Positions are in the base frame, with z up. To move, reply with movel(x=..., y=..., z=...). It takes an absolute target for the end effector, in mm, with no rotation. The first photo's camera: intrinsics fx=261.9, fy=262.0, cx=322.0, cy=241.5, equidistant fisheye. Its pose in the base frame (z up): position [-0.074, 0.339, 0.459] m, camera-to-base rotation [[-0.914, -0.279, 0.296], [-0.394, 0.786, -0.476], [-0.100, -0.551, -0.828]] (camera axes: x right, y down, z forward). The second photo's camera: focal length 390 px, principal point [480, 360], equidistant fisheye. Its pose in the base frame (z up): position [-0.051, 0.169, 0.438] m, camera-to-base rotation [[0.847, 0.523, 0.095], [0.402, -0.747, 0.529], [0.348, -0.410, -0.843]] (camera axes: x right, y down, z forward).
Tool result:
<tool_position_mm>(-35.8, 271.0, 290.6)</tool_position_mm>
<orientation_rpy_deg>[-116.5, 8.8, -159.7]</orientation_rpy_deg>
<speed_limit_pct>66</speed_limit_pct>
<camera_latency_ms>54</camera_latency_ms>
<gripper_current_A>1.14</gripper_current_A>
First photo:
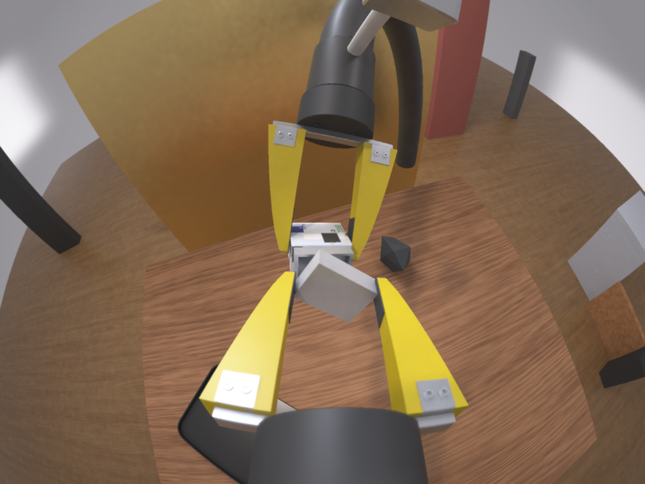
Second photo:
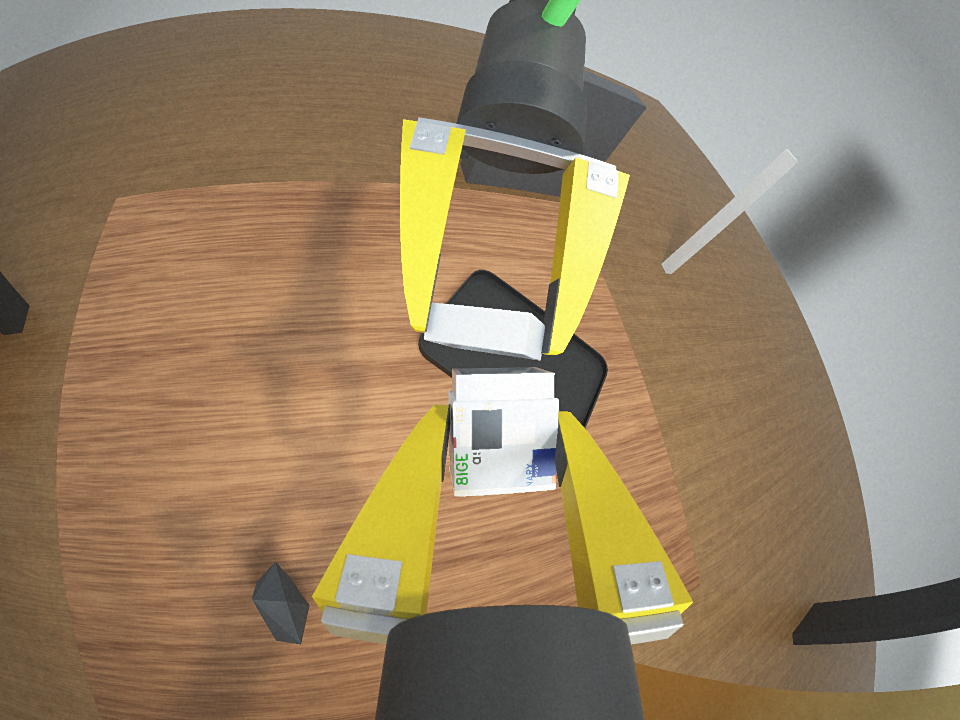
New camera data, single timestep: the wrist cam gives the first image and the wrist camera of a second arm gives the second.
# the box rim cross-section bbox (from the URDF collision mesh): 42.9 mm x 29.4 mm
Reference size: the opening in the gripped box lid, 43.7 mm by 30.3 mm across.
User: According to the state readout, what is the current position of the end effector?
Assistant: (-35.8, 271.0, 290.6)

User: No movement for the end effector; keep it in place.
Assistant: movel(x=-35.8, y=271.0, z=290.6)
